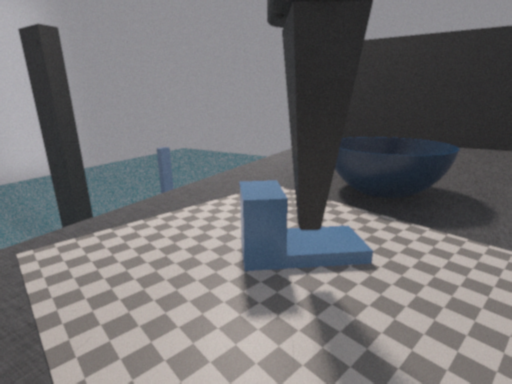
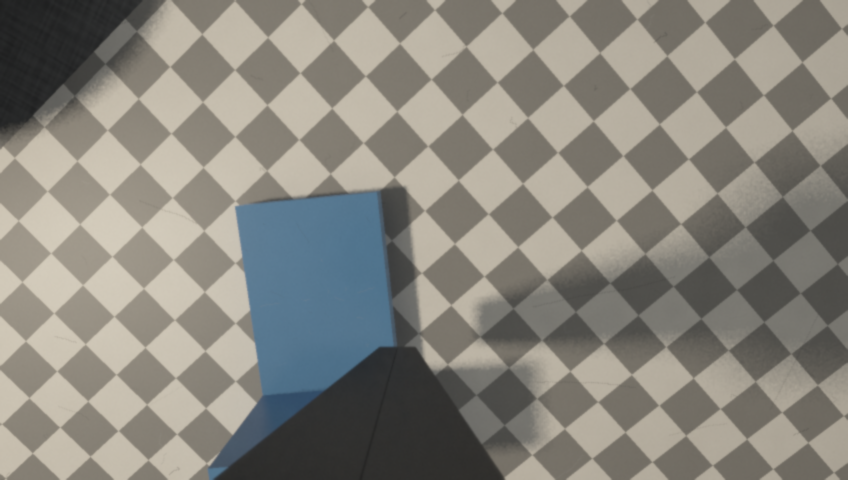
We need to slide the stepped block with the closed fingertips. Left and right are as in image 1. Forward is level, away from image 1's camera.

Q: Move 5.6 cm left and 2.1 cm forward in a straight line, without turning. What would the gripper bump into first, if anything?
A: The stepped block
